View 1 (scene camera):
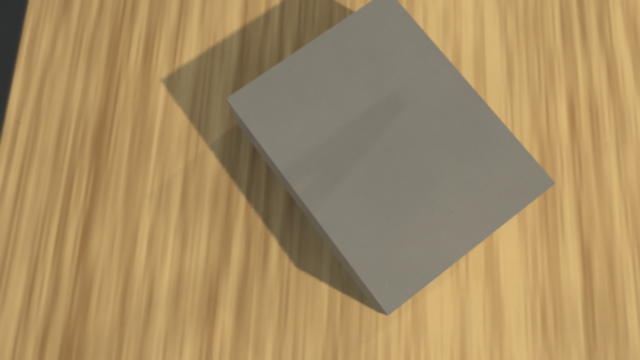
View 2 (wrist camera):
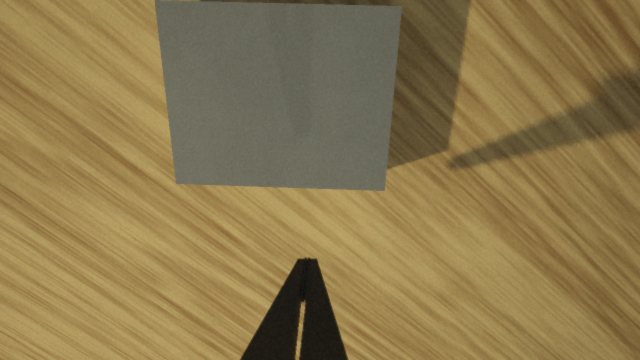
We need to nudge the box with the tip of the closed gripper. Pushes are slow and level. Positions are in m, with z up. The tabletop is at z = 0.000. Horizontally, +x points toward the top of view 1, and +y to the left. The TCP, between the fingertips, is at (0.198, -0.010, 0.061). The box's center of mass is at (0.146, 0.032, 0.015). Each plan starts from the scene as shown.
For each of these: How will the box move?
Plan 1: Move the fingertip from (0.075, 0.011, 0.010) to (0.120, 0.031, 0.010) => It slides, and turns clockwise by about 5° (seen from above).
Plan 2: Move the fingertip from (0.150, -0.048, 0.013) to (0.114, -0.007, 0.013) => It slides, and turns clockwise by about 20° (seen from above).
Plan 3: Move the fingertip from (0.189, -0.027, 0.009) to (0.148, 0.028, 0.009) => It slides along with almost no turn.
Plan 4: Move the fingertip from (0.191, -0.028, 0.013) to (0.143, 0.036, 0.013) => It slides along with almost no turn.
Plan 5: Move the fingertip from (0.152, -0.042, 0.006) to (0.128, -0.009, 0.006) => It slides, and turns clockwise by about 15° (seen from above).
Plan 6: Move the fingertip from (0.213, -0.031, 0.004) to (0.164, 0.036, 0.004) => It slides, and turns counterclockwise by about 10° (seen from above).
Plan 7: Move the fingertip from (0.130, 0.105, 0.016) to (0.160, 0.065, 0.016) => It slides, and turns clockwise by about 15° (seen from above).
